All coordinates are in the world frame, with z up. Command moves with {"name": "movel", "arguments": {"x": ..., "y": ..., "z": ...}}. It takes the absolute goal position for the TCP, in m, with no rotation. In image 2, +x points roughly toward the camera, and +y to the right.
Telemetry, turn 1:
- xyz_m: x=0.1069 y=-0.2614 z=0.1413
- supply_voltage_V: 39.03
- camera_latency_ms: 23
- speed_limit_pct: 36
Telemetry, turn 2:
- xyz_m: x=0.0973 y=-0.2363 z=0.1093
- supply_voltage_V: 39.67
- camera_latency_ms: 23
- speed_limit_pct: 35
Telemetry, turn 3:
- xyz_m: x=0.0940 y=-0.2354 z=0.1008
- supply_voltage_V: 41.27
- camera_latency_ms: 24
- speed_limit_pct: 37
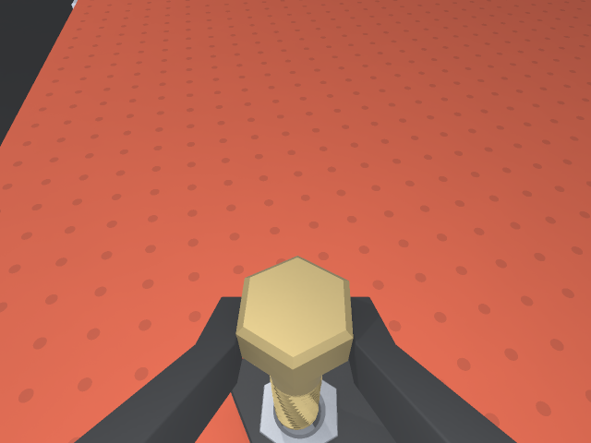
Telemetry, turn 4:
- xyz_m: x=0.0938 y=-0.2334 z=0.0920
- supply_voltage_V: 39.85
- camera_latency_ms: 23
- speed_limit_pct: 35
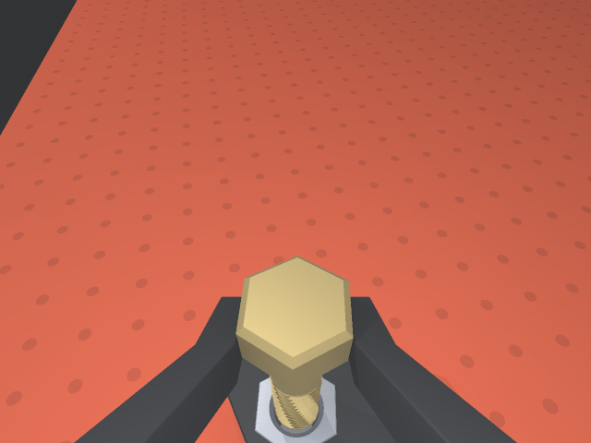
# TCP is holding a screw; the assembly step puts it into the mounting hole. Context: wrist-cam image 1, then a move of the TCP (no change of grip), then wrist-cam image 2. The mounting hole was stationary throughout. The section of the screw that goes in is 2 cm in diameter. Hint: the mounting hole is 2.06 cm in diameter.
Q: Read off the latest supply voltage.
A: 39.85 V
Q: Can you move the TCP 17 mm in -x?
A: {"name": "movel", "arguments": {"x": 0.0768, "y": -0.2334, "z": 0.0920}}
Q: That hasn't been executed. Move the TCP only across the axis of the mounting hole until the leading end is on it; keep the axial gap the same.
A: {"name": "movel", "arguments": {"x": 0.0938, "y": -0.2334, "z": 0.0920}}
